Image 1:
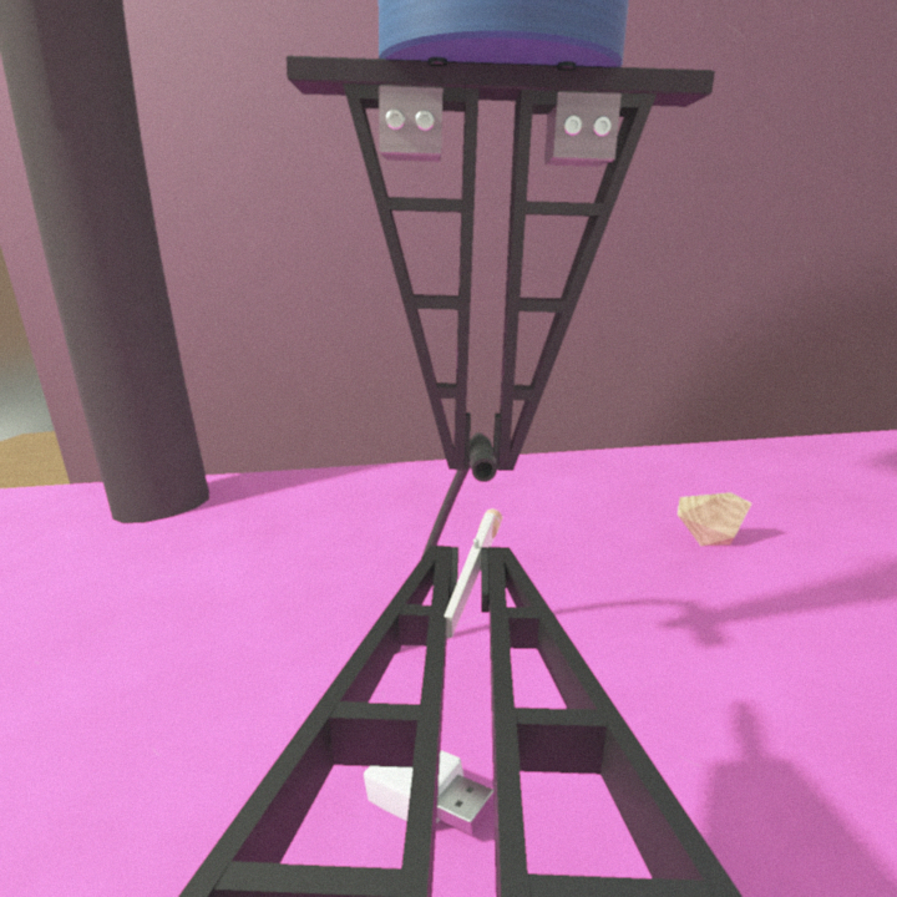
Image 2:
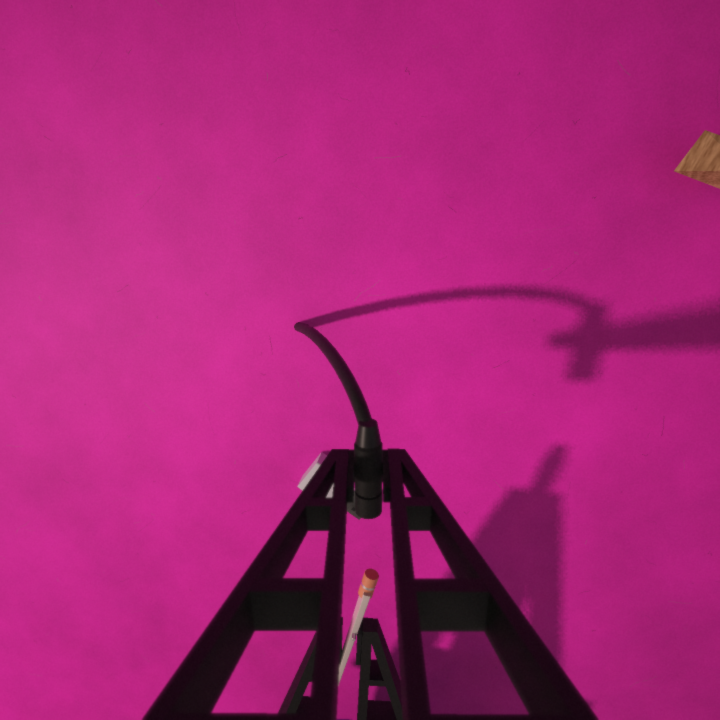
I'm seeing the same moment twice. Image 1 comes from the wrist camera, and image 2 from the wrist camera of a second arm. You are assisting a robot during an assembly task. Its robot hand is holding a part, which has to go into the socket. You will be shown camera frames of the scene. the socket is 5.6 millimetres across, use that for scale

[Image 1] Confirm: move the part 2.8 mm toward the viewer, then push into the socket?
Not yet. Tilt the part's tail end 14 degrees to the right and 3 degrees away from the viewer, pivoting on its tip. Then make that move, and guide it straight in.

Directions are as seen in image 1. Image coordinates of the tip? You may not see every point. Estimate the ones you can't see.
(493, 516)

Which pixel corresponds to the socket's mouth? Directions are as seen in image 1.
(484, 470)

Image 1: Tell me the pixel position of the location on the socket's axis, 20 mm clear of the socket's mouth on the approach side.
(488, 496)

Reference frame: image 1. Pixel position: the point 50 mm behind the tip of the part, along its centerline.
(450, 620)

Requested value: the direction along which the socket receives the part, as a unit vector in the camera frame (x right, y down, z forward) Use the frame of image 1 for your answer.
[-0.01, -0.33, 0.94]

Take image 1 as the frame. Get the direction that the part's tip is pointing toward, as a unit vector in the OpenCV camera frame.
[0.24, -0.32, 0.92]

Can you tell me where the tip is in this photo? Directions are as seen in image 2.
(371, 574)

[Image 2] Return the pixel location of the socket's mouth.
(368, 510)

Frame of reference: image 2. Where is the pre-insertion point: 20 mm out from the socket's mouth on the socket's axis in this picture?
(368, 561)

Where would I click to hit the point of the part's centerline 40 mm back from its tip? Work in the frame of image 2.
(344, 656)

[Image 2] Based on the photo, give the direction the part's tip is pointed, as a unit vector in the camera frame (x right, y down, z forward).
[0.24, -0.89, -0.39]

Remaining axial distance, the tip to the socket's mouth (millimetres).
27.9 mm

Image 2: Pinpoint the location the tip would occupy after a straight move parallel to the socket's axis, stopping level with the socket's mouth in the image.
(371, 504)

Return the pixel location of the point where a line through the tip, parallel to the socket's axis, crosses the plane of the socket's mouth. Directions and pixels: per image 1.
(486, 478)

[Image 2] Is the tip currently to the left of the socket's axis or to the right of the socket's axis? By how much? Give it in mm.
Right, 0.9 mm

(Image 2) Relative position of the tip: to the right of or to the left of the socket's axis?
Right
